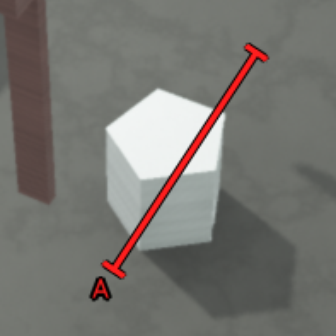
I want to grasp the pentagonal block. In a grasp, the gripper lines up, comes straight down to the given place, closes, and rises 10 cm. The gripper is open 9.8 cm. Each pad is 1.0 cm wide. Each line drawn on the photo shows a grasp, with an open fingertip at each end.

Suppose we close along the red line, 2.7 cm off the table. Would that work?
Yes
